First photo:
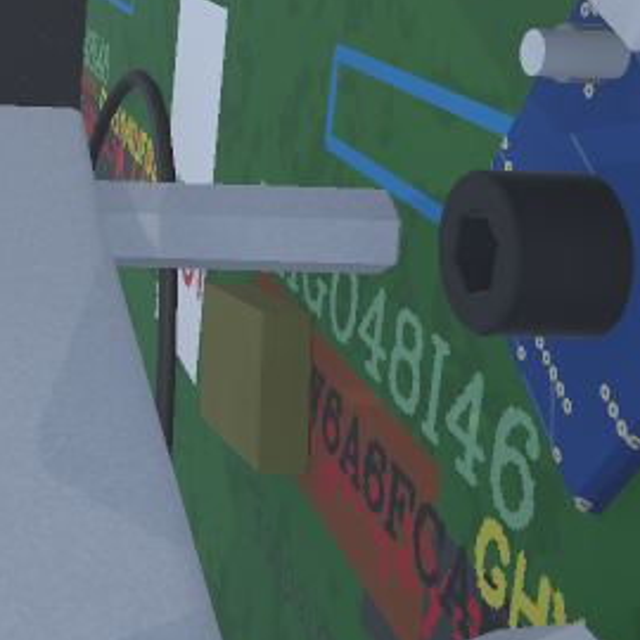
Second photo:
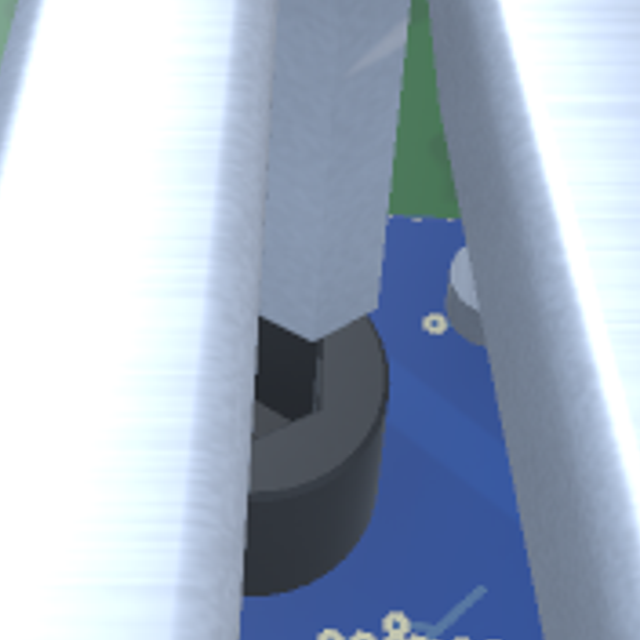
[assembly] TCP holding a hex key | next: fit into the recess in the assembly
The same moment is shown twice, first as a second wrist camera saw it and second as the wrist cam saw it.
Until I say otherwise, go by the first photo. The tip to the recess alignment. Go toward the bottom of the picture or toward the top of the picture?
Down

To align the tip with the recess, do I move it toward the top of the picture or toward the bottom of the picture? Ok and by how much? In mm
1.8 mm down

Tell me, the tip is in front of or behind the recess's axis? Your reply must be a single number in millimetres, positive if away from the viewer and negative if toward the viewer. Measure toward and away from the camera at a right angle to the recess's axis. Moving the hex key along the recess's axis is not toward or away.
-2.7

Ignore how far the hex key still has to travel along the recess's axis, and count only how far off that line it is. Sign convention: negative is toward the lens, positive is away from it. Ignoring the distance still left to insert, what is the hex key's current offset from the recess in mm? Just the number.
-2.7

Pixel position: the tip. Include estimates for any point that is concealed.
[386, 232]

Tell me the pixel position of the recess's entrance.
[473, 251]

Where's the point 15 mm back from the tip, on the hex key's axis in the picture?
[243, 227]

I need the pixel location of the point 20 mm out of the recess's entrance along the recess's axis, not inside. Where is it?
[287, 246]

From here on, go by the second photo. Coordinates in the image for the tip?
[309, 280]

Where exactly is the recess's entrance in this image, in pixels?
[251, 369]

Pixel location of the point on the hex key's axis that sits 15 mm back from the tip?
[321, 125]

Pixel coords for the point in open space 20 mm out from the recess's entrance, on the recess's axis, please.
[262, 175]

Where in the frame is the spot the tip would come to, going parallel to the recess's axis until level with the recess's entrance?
[302, 378]

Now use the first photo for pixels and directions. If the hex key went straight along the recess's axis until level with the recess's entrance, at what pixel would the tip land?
[485, 235]
